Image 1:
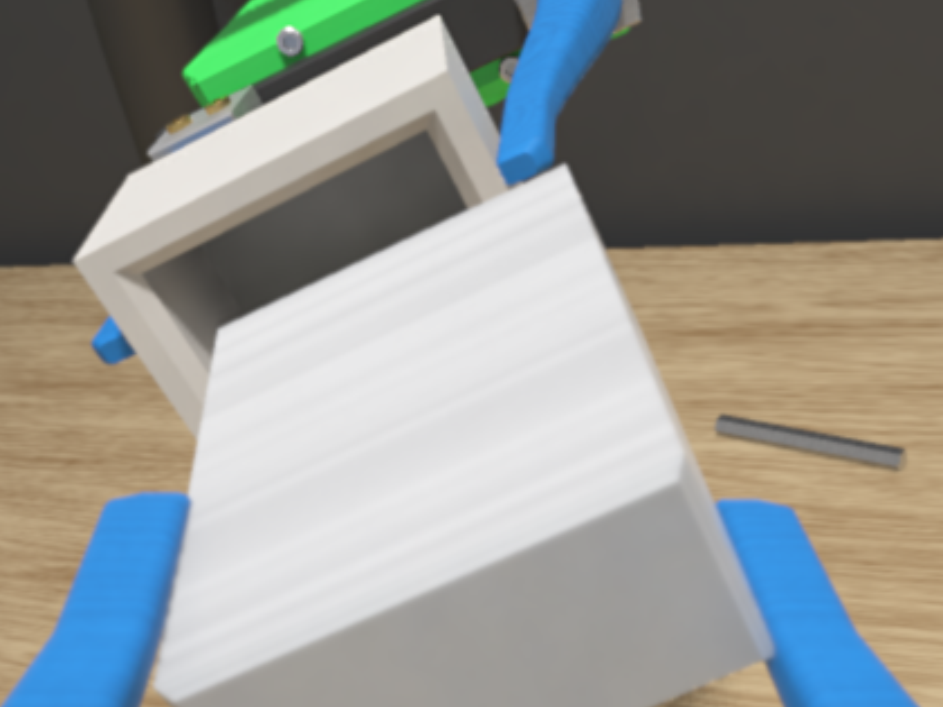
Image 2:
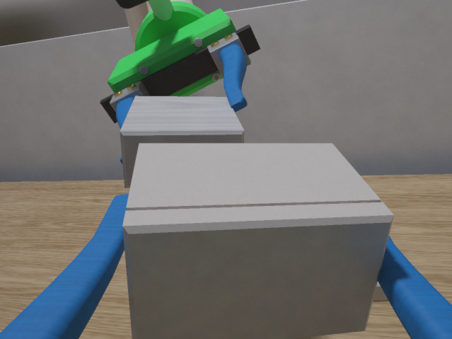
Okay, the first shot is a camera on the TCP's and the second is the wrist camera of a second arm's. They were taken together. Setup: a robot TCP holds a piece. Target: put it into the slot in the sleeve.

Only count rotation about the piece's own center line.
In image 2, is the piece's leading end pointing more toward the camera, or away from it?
Toward

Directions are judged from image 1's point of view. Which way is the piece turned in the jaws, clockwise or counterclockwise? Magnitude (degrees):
Counterclockwise, 28°
